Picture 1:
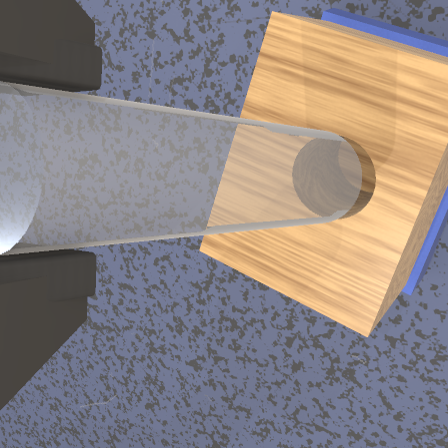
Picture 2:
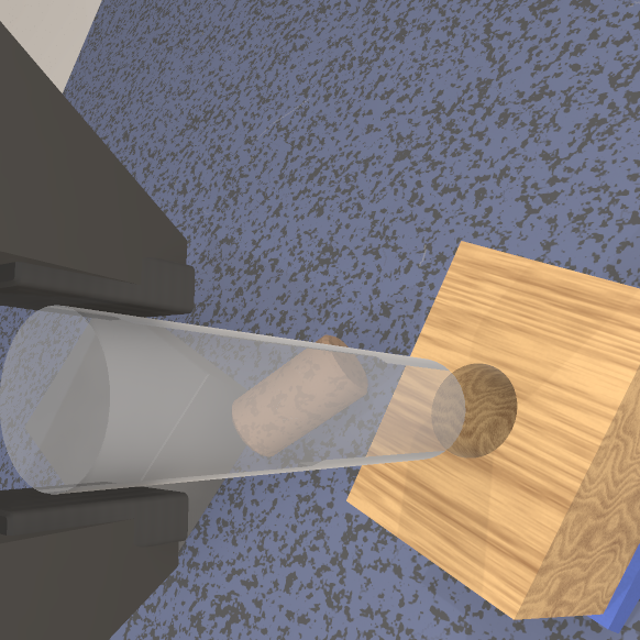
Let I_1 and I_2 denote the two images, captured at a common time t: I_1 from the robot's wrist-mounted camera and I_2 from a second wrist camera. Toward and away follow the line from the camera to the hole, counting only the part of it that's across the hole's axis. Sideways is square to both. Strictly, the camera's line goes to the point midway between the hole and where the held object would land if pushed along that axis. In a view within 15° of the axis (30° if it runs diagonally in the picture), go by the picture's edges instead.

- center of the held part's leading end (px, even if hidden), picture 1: (319, 176)
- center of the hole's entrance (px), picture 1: (332, 177)
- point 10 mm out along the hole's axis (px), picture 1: (321, 182)
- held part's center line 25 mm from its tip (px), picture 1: (270, 175)
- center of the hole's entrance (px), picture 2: (472, 410)
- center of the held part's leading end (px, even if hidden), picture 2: (419, 409)
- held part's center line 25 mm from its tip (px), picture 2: (365, 407)
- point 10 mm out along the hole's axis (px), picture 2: (451, 403)
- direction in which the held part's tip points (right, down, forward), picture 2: [0.61, 0.03, 0.79]
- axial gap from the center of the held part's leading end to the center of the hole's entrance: 19 mm
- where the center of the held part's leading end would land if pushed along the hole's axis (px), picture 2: (462, 421)
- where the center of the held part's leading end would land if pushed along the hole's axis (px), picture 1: (341, 166)
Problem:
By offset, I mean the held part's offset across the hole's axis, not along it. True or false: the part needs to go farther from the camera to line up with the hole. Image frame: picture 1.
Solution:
True
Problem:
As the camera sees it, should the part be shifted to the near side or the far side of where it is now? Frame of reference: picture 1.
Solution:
the far side
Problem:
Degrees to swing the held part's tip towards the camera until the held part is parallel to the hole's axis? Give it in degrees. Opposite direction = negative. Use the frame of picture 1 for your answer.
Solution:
-3.0
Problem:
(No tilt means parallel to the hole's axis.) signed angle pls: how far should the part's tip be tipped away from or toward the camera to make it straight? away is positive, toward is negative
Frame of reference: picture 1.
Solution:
+3.0°
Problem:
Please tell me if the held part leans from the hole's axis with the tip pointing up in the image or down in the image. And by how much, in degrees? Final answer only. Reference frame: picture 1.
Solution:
11.5° down
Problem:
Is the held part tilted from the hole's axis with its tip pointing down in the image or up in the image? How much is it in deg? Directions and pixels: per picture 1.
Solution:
11.5° down
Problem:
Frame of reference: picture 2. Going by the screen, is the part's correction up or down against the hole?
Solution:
The correction is up on the screen.
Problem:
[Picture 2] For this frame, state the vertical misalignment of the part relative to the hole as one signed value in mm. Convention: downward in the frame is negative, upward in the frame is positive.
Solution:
-4 mm
